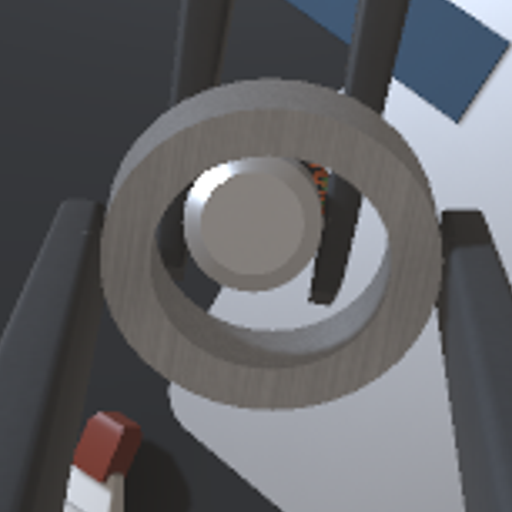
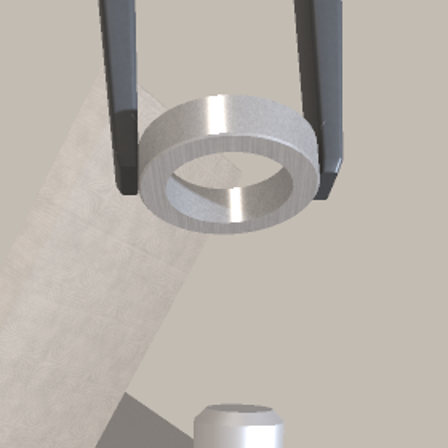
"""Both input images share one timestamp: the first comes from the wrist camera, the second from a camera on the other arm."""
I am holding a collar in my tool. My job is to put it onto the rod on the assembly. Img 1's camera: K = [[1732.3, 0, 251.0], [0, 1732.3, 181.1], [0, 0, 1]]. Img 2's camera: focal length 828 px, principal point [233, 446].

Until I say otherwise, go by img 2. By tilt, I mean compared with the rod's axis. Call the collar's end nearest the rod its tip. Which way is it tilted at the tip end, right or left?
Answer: right

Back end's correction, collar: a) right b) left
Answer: a

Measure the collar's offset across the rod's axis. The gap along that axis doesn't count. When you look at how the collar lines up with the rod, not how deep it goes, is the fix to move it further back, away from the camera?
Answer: Yes

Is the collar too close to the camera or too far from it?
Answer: Too close

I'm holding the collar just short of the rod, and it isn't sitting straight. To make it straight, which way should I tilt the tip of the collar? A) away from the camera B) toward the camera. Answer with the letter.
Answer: A

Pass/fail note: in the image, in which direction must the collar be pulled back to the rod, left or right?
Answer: Right
